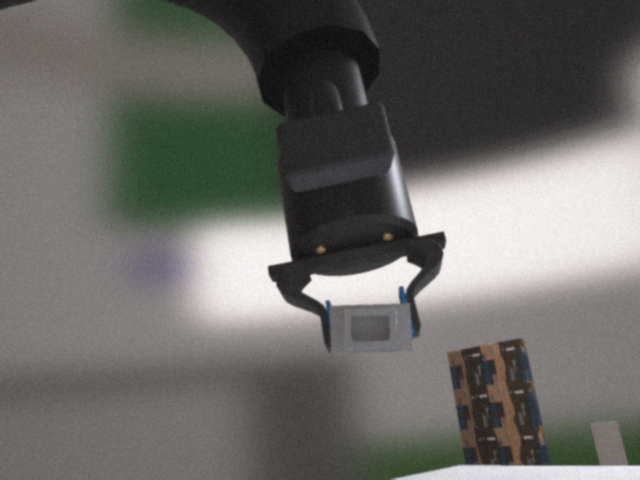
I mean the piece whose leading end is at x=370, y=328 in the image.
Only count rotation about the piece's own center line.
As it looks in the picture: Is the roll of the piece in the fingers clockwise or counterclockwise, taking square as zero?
clockwise
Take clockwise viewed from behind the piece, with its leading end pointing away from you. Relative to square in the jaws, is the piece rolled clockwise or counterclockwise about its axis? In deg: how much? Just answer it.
counterclockwise, 9.1°
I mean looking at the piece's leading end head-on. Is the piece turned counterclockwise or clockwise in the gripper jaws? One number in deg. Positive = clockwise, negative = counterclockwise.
9.1
